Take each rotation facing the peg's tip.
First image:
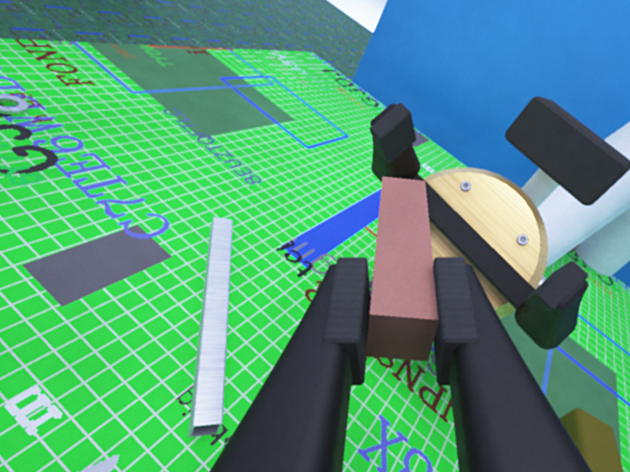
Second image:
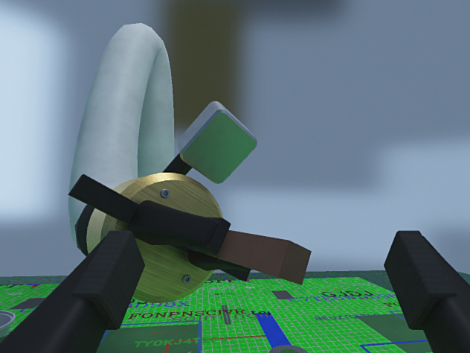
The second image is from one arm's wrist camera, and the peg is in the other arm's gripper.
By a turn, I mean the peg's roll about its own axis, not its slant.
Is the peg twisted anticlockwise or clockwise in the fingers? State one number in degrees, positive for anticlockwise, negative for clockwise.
7
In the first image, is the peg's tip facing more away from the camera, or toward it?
away
